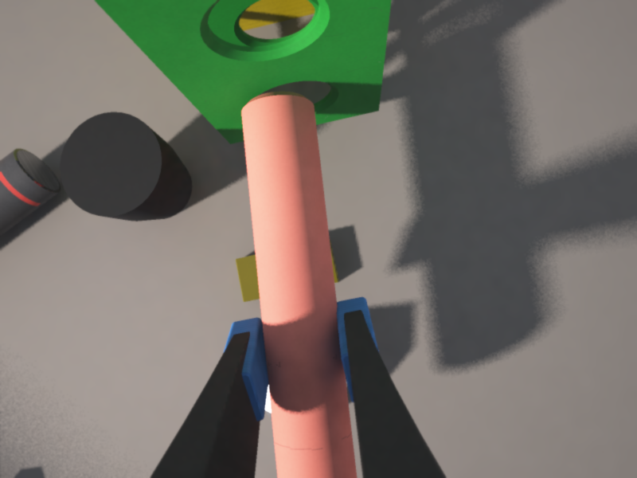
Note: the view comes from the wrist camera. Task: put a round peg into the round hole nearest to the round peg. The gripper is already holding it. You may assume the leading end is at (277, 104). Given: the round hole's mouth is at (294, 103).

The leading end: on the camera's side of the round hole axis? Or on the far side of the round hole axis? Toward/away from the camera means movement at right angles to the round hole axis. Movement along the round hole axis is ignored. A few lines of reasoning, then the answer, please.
Leading end at (277, 104), round hole at (294, 103)
Gap along the axis ≈ 2.0 mm
Pushed straight in, it lands at (276, 98)
Its miss has a component of 8.2 px towards the camera
Scale that way ≈ 1.35 px/mm
Offset = 8.2 / 1.35 = 6.1 mm
Answer: camera's side

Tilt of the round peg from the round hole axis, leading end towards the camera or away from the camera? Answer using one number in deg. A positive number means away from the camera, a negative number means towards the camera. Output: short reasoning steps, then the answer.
If it were straight, the round peg would be seen about 67° from end-on
It's seen about 67° from end-on
Its tail end leans 67 - 67 = 0°
Answer: 0

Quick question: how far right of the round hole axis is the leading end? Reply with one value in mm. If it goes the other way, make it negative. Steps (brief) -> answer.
Leading end at (277, 104), round hole at (294, 103)
Gap along the axis ≈ 2.0 mm
Pushed straight in, it lands at (276, 98)
Its miss has a component of 16.7 px left
Scale that way ≈ 3.22 px/mm
Offset = 16.7 / 3.22 = 5.2 mm
Answer: -5.2

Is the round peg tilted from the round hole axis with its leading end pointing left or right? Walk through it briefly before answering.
Leading end at (277, 104)
50 mm back along its center line: (295, 268)
If it were straight, that would be at (308, 265)
The difference has a component of 14.0 px left
At about 3.42 px/mm, that's 14.0 / 3.42 = 4.1 mm
Its tail end leans asin(4.1 / 50) = 5° that way, so its leading end points right
Answer: right

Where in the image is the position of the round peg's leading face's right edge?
(306, 100)

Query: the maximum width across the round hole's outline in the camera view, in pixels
79 px

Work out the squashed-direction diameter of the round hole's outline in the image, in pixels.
32 px

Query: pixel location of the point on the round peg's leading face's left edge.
(248, 107)

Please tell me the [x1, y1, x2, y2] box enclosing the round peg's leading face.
[247, 91, 306, 115]

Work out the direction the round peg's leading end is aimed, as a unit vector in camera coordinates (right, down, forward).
[-0.11, -0.99, 0.10]

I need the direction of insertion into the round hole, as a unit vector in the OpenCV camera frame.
[-0.19, -0.98, 0.11]

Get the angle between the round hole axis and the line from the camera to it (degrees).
67°

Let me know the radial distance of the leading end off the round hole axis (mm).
8.0 mm
